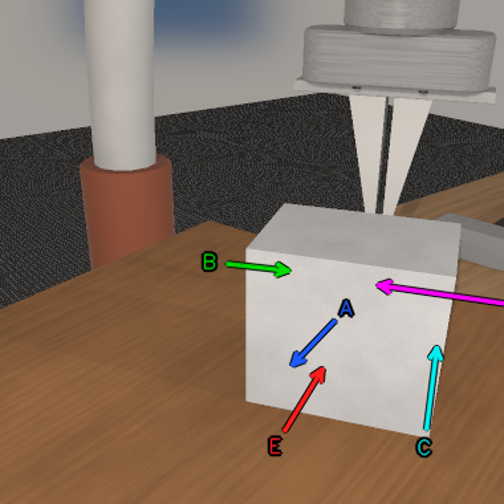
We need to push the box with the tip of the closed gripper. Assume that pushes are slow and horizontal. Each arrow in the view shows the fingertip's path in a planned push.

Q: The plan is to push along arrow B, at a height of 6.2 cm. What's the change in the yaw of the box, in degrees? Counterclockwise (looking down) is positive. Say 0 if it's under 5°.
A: 0
